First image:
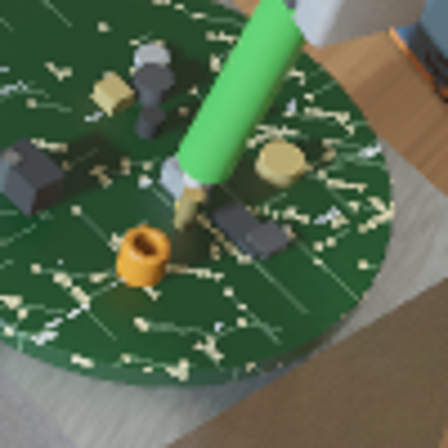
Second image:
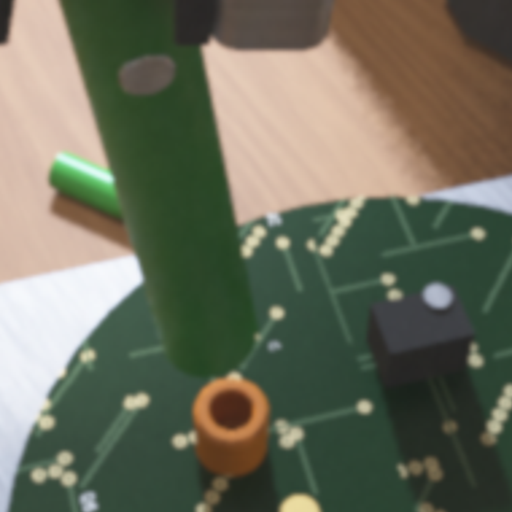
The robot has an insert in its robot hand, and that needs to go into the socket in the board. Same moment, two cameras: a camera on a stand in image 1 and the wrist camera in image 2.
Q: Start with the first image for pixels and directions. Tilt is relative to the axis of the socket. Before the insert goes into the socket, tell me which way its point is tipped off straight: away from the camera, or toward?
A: Away
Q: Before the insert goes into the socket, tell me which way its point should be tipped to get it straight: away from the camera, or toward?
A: Toward
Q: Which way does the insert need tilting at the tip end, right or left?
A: Right
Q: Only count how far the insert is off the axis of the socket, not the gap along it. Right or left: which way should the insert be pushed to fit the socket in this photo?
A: It should be pushed to the left.
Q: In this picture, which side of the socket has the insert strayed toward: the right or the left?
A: It has strayed toward the right.
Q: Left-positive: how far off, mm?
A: -4 mm
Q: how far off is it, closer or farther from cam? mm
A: farther, 1 mm
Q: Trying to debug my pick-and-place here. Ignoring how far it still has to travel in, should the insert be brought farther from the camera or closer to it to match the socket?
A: Closer
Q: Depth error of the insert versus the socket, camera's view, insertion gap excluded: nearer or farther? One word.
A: farther
